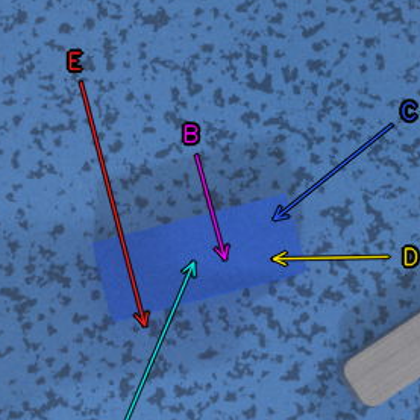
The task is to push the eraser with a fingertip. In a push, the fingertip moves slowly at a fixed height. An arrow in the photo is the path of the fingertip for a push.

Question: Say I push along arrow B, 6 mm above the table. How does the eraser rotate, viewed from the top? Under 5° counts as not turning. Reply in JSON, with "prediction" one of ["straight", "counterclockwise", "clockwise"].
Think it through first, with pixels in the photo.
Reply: The push goes from (196, 155) to (224, 258).
In the photo, it goes mostly down.
The center of mass is at (197, 258).
The push's line passes right of the center of mass.
Pushing down, right of the center of mass, turns it clockwise.
Answer: {"prediction": "clockwise"}
